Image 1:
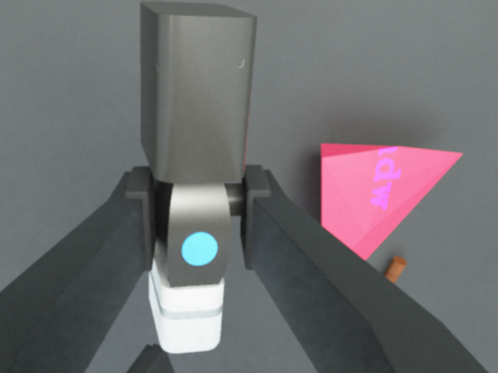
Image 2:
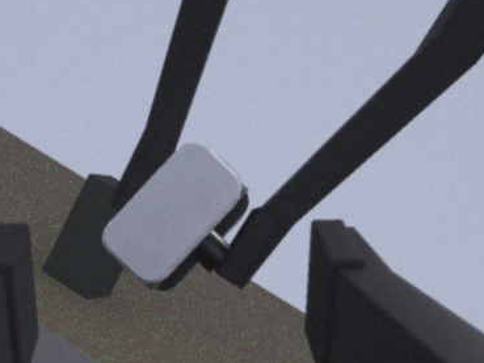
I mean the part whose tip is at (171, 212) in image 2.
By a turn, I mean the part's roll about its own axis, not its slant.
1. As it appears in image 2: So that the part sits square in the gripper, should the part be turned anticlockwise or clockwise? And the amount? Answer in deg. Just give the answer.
Anticlockwise, 11 degrees
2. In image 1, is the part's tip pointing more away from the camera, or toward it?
Away
